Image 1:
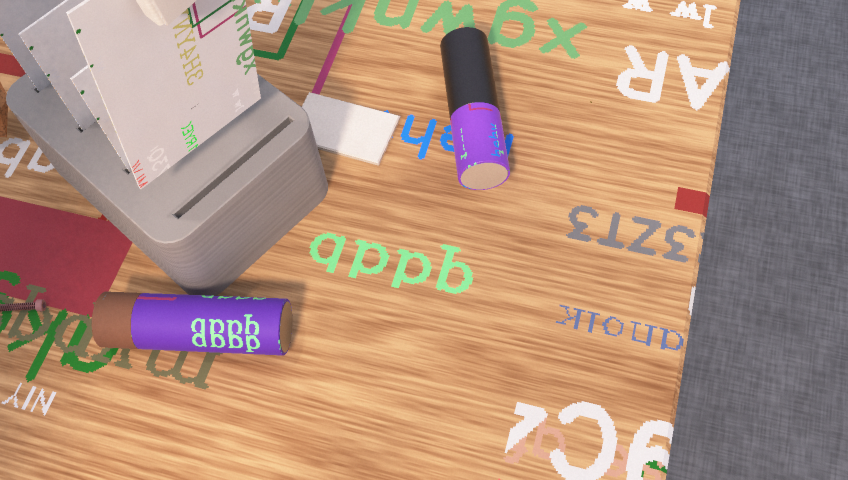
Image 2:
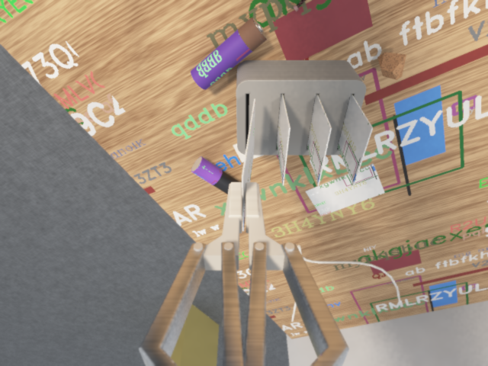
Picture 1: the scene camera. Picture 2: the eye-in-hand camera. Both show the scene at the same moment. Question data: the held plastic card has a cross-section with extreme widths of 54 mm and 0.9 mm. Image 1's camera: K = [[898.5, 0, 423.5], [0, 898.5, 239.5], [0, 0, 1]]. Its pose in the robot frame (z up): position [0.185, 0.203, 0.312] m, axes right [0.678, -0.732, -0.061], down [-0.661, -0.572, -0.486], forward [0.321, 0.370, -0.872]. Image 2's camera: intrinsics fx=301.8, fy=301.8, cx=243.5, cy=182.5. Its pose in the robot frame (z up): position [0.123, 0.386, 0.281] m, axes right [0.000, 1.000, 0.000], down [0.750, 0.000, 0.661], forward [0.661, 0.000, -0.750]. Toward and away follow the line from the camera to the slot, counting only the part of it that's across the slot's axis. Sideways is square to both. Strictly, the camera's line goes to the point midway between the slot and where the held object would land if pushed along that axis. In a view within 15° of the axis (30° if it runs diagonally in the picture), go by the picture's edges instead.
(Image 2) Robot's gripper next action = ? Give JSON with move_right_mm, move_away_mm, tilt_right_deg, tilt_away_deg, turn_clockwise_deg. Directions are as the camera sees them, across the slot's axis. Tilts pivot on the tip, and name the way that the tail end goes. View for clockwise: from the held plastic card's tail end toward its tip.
{"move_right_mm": -5.6, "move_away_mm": 5.2, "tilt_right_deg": 6, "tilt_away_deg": -4, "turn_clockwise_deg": 0}
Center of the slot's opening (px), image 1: [234, 165]
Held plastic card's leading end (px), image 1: [202, 142]
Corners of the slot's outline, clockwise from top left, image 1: [173, 213], [288, 116], [293, 119], [178, 217]
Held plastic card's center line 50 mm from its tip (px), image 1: [176, 47]
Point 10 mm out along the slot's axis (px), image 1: [227, 149]
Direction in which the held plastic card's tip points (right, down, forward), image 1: [-0.06, 0.47, 0.88]
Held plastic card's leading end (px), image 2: [254, 127]
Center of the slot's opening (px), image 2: [247, 124]
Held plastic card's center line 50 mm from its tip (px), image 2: [248, 168]
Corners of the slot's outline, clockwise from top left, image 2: [246, 94], [249, 94], [248, 149], [245, 149]
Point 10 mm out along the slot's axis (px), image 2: [247, 130]
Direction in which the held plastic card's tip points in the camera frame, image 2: [0.11, -0.71, 0.70]
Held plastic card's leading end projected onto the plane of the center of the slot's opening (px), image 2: [253, 118]
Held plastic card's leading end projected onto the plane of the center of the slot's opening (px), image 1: [213, 166]

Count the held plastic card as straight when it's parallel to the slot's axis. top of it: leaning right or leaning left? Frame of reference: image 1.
right

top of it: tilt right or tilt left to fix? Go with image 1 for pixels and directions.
left
